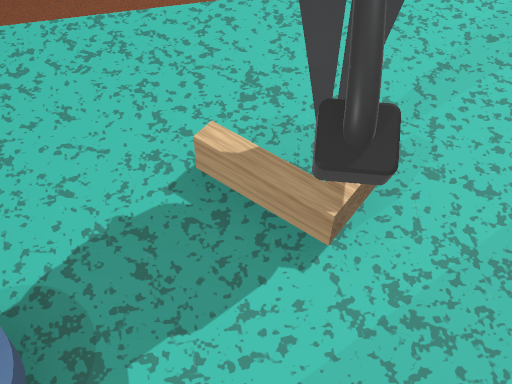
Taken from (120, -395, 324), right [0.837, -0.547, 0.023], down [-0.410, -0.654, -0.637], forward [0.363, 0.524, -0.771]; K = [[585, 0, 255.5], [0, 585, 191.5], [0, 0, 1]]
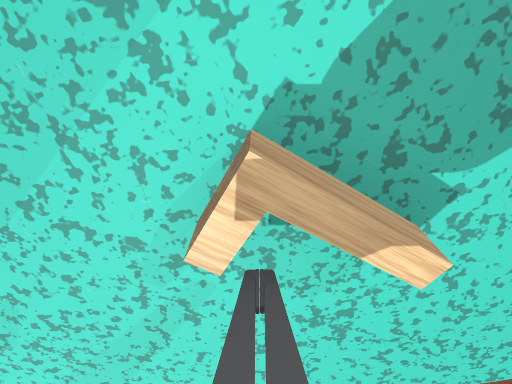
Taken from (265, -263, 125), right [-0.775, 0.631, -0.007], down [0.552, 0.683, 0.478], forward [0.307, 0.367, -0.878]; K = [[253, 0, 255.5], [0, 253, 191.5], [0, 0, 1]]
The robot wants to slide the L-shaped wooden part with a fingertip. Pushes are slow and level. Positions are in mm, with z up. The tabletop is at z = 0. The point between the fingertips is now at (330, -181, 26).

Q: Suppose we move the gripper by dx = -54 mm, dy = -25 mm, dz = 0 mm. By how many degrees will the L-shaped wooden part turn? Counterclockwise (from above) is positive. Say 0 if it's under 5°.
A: -11

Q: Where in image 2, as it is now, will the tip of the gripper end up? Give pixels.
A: (318, 185)

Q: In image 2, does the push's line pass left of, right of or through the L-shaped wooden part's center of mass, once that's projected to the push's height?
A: Left of it

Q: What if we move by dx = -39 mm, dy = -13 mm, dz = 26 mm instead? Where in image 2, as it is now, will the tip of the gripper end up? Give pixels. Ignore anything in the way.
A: (316, 259)

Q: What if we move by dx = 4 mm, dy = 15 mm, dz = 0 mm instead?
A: (270, 290)
